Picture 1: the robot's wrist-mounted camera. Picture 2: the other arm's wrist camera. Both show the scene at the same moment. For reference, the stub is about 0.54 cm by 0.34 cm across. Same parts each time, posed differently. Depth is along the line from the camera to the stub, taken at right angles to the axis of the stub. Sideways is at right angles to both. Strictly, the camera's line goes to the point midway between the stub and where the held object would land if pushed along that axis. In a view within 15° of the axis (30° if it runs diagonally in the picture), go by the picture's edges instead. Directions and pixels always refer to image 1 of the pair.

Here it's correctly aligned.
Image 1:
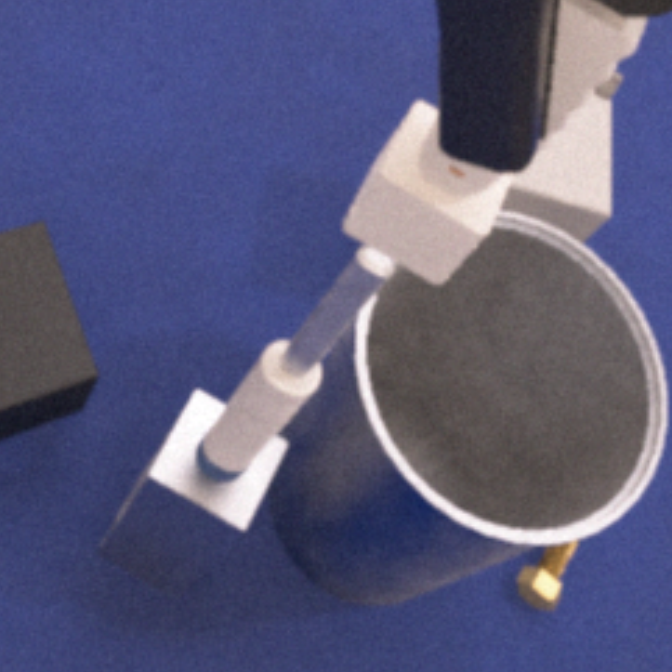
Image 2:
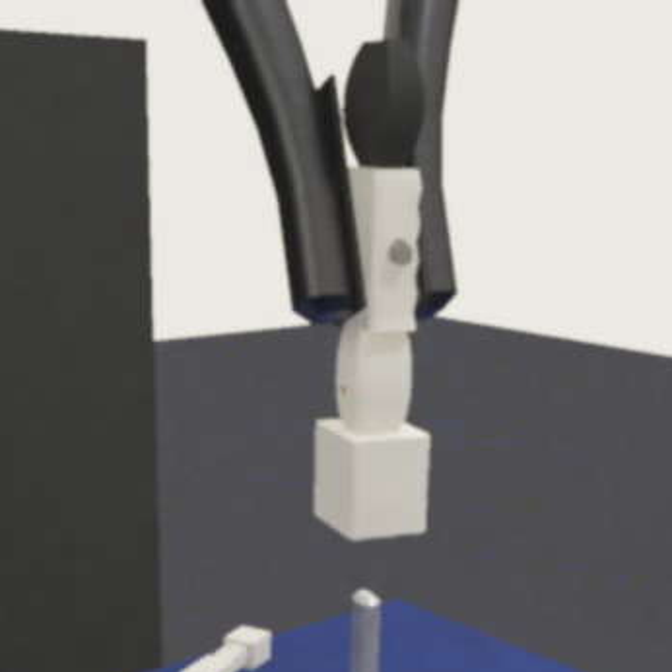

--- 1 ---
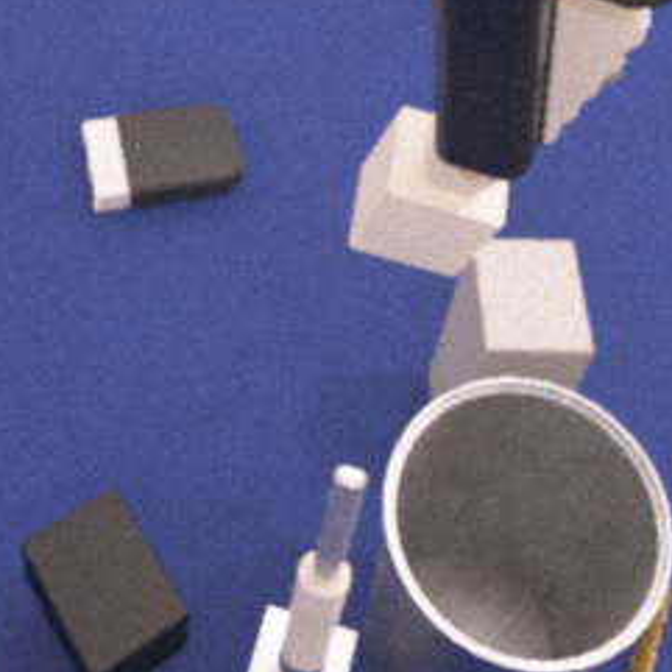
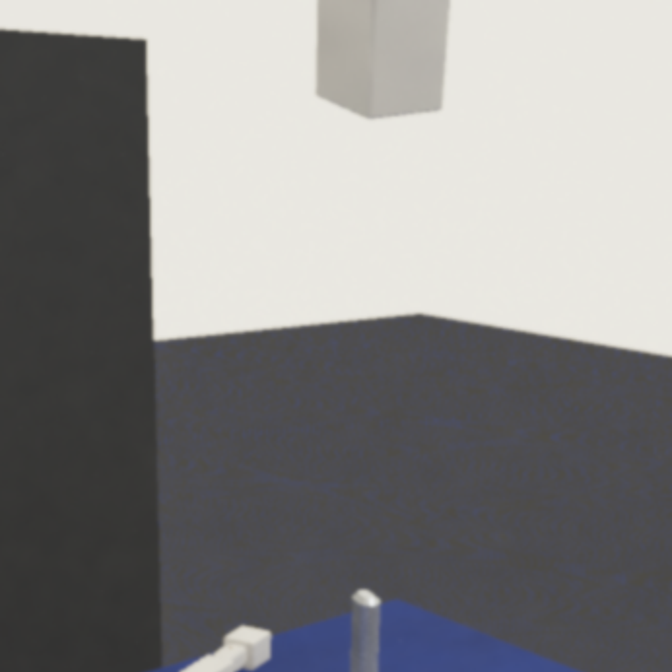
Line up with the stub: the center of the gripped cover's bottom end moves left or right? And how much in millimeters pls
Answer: 1 mm right
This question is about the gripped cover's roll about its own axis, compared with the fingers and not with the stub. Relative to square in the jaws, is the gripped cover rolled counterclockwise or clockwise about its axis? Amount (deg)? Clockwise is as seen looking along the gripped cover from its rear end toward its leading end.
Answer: 16 degrees counterclockwise
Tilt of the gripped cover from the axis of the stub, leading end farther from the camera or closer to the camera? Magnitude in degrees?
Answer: 5 degrees farther

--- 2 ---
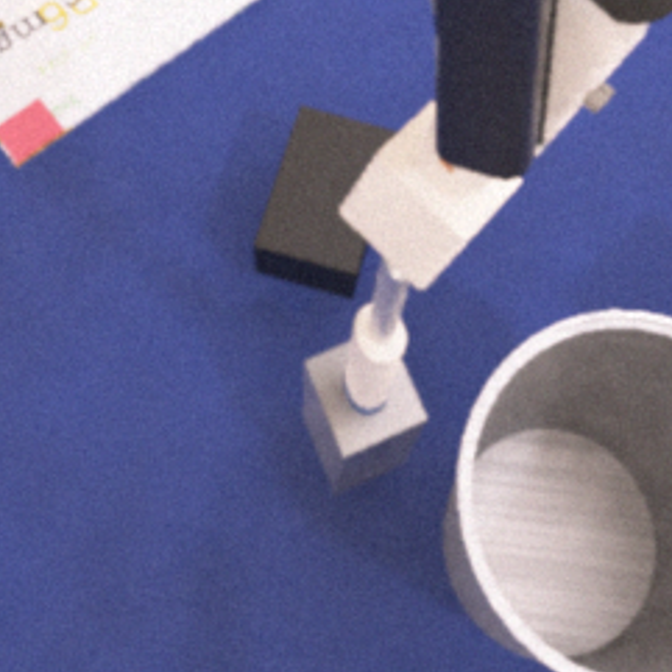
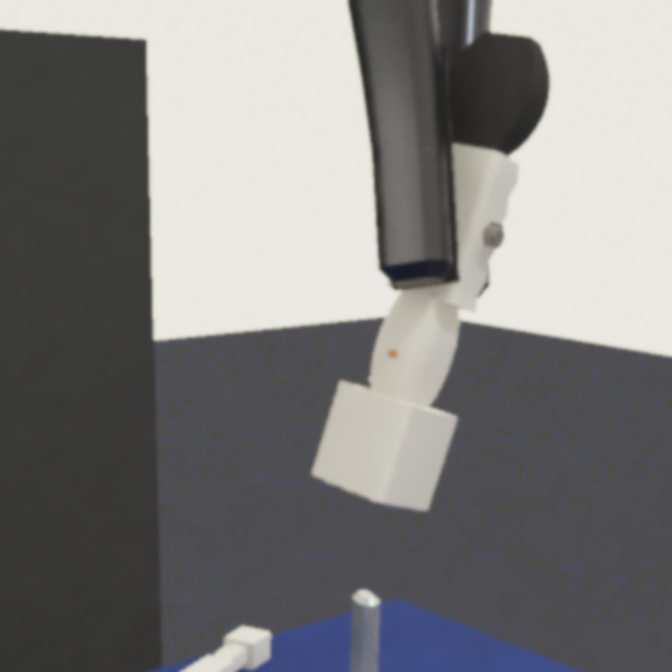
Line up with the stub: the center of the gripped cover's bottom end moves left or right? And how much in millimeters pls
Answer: 0 mm
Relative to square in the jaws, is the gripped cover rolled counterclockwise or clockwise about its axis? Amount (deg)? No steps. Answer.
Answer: 16 degrees clockwise
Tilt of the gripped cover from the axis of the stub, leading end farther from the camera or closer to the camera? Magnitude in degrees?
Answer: 12 degrees closer

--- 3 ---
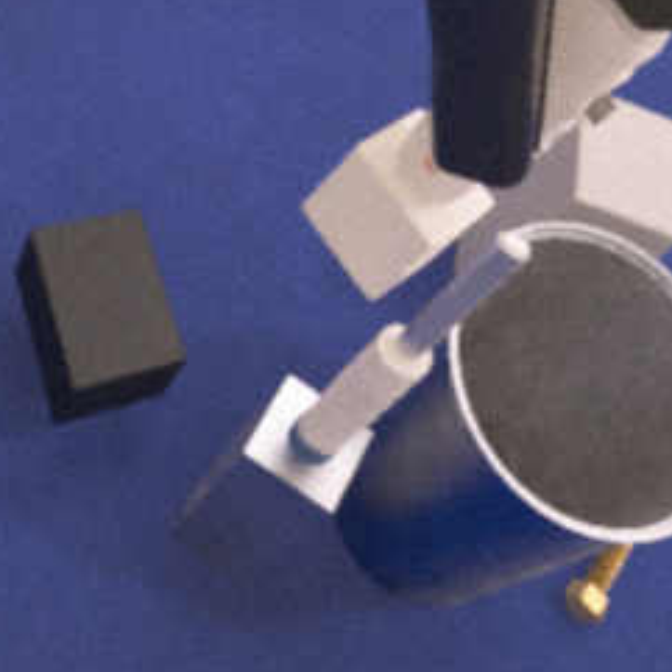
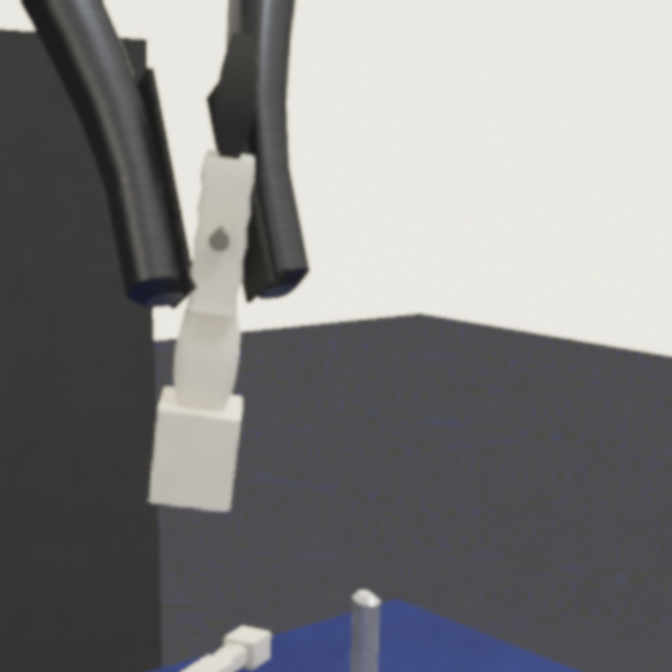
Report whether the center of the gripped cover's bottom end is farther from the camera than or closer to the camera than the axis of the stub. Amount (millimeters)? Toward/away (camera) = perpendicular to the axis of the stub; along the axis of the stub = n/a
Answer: 25 mm closer
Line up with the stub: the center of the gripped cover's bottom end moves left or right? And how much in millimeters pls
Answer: 15 mm right
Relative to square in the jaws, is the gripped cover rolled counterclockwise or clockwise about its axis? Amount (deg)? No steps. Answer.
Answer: 24 degrees clockwise
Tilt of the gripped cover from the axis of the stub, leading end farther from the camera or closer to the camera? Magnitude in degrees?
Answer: 7 degrees closer

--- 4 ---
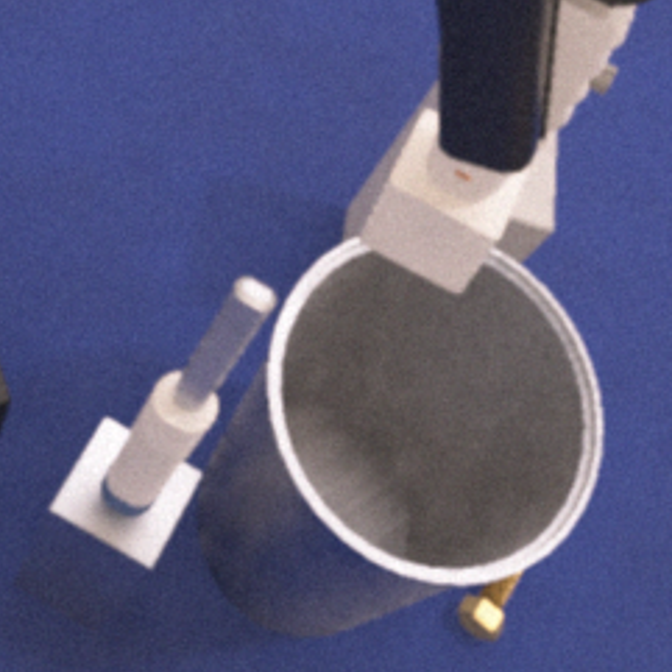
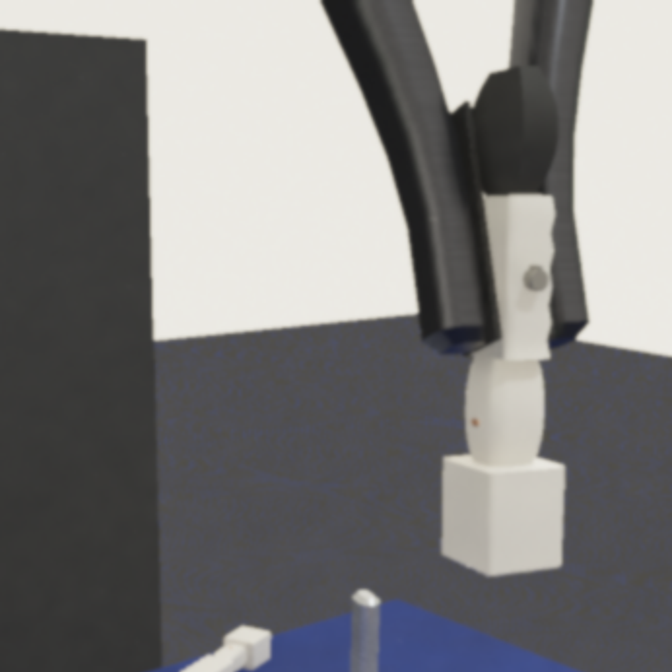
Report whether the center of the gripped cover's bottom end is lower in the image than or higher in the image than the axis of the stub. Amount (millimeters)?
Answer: 8 mm higher
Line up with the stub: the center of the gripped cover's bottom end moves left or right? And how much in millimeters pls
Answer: 19 mm left
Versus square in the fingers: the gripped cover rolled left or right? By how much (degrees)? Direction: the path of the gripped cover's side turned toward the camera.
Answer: 0 degrees
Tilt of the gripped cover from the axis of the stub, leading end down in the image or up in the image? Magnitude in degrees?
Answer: 2 degrees down

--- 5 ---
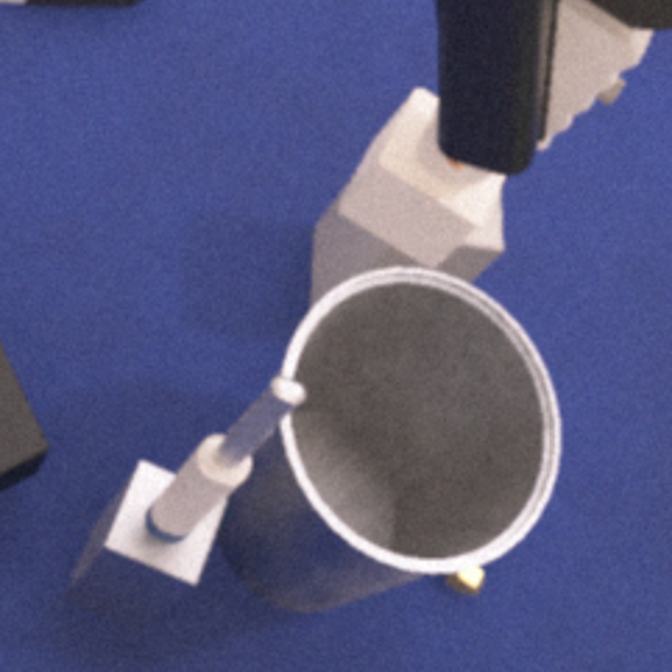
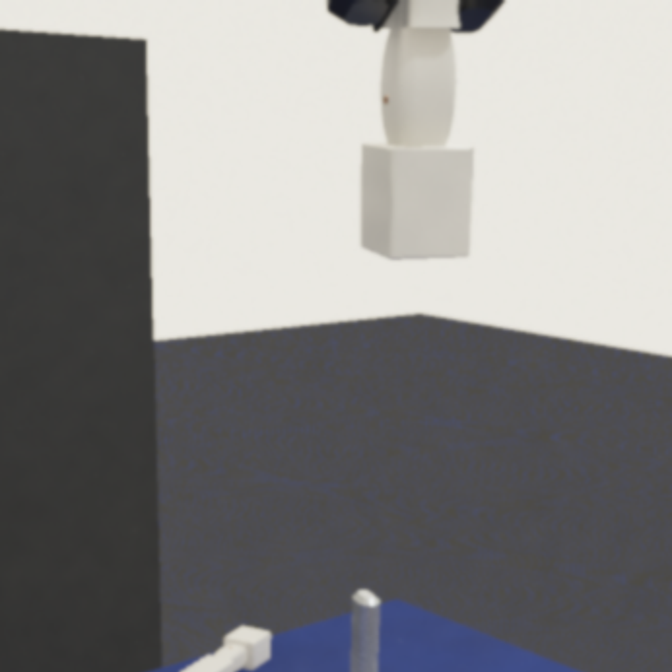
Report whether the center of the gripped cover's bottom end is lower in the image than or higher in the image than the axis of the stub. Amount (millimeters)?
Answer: 8 mm higher
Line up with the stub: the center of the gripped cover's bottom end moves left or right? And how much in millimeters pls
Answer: 1 mm right
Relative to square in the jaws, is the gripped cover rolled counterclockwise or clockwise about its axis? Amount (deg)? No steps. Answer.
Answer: 0 degrees
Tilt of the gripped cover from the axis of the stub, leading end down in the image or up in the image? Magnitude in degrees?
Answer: 2 degrees up
